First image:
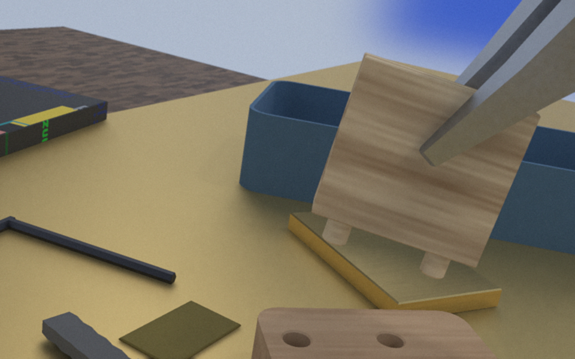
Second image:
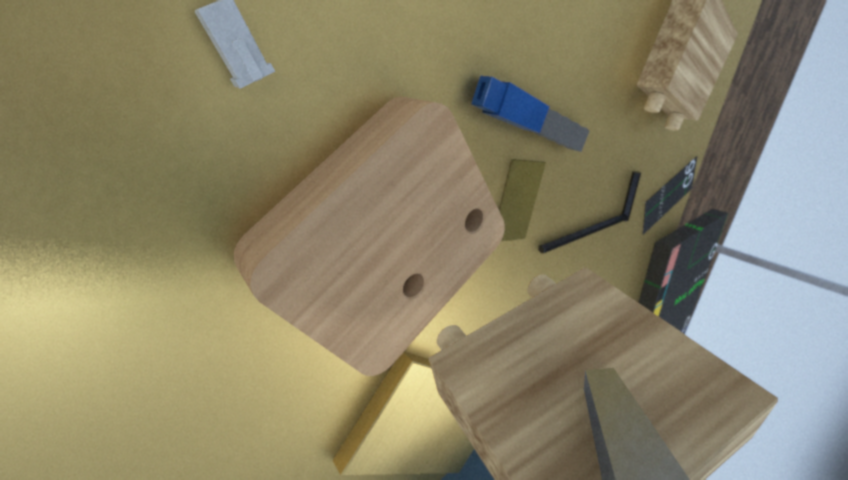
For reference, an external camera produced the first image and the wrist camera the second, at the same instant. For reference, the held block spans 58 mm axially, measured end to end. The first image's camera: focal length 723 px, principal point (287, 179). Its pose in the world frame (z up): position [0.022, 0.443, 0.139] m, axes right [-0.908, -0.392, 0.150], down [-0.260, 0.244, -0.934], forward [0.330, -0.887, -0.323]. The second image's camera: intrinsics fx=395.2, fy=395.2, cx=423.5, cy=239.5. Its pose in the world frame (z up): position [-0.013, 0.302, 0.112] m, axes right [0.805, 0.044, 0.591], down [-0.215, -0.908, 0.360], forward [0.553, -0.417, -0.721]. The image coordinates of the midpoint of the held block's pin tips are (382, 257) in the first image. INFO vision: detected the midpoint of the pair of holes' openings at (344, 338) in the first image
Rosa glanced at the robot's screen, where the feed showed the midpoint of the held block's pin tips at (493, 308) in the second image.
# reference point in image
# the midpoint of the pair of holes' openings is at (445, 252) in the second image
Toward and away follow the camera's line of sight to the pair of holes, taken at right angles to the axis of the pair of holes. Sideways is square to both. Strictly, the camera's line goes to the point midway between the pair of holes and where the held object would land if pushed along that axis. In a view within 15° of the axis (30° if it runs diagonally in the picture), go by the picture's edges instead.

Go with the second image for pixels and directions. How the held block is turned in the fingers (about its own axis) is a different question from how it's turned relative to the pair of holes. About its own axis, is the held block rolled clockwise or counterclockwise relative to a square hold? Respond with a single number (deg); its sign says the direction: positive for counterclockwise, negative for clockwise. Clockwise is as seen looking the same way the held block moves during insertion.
-2

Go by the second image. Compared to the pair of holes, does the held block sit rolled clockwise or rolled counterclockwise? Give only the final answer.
Clockwise

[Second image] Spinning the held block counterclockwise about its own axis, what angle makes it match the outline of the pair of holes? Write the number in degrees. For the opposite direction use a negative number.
+19

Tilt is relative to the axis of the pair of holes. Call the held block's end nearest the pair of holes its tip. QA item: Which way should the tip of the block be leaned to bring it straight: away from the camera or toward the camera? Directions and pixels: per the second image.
The tip should be leaned 2° toward the camera.

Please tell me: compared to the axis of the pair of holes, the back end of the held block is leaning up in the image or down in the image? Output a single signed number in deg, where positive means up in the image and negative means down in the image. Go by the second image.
-9

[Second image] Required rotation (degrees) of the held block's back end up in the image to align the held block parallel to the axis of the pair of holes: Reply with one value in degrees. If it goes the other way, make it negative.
+9

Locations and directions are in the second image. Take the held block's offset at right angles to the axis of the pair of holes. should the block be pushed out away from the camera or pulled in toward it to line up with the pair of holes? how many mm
pushed out away from the camera, 1.8 mm

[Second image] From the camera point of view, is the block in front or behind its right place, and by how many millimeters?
In front, 1.8 mm
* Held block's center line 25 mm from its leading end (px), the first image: (410, 184)
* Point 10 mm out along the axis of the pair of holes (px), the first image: (350, 311)
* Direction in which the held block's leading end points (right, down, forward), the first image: [-0.31, 0.91, 0.27]
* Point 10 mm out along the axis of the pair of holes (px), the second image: (464, 264)
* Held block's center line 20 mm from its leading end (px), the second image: (540, 355)
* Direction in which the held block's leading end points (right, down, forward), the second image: [-0.47, -0.48, 0.74]
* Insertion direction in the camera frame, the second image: [-0.59, -0.36, 0.72]
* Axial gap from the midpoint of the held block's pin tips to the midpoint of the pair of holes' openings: 2.98 cm
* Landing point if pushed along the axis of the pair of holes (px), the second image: (432, 267)
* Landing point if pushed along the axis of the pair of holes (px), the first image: (364, 339)

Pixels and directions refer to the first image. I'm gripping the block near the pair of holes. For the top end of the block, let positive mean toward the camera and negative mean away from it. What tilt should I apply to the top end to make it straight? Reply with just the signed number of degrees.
4

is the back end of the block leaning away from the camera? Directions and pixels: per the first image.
yes
